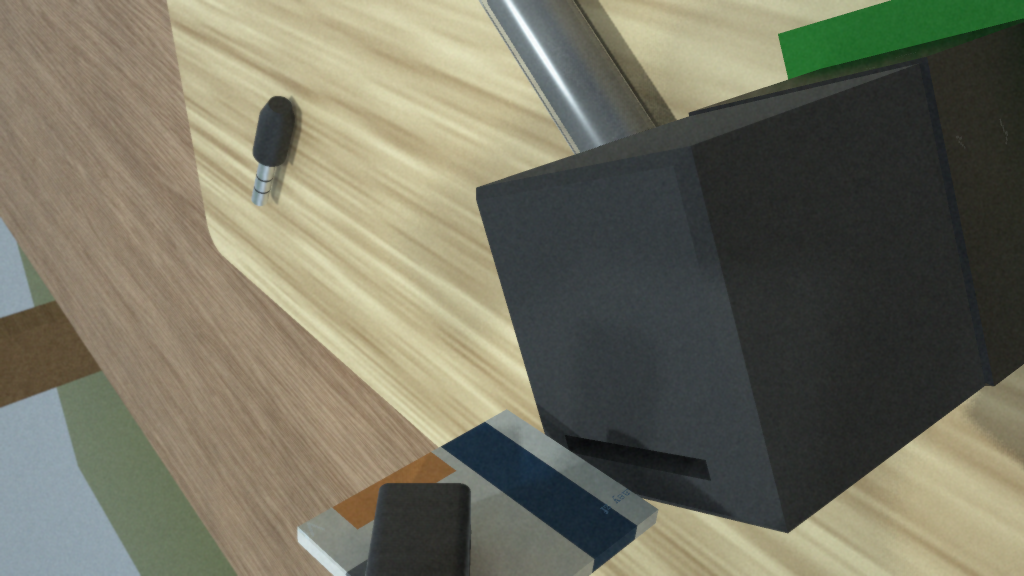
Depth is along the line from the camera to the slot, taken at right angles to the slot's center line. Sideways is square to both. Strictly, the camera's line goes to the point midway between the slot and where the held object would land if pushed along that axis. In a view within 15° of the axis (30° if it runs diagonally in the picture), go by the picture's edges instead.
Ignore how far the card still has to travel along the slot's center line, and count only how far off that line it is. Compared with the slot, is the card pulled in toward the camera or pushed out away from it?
Pushed out

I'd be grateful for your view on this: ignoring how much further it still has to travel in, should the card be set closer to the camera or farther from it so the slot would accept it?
closer

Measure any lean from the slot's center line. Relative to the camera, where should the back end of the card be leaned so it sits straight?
Away from the camera

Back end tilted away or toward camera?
toward

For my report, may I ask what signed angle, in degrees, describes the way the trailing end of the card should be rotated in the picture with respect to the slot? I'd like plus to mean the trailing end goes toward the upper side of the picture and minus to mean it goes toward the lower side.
+3°

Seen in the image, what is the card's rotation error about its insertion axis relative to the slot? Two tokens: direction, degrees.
clockwise 28

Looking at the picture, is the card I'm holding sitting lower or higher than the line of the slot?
higher

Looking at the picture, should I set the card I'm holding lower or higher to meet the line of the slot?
lower
